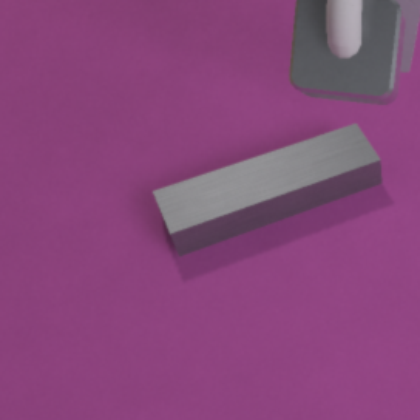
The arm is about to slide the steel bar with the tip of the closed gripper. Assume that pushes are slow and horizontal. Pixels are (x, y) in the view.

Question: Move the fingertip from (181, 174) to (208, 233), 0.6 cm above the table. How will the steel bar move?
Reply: It slides, and turns counterclockwise by about 30° (seen from above).
